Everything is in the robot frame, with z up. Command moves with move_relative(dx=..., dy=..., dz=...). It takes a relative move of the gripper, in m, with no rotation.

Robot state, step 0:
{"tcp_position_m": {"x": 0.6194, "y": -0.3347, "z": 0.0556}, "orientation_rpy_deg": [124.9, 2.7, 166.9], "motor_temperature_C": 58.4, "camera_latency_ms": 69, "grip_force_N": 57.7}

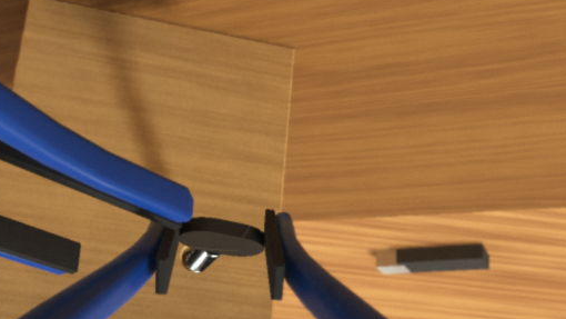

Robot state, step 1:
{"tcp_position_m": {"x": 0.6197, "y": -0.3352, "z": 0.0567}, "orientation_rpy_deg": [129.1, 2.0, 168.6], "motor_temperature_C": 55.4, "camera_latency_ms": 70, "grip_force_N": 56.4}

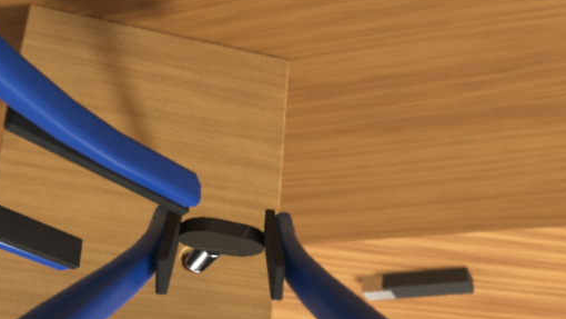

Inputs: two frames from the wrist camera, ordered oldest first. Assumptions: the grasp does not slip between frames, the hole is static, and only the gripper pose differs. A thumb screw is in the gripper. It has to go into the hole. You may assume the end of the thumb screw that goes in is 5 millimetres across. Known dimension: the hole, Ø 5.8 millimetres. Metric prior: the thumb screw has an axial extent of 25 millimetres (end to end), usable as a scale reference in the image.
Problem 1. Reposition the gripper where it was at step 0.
move_relative(dx=-0.0003, dy=0.0005, dz=-0.0011)
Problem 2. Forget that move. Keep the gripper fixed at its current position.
move_relative(dx=0.0000, dy=0.0000, dz=0.0000)
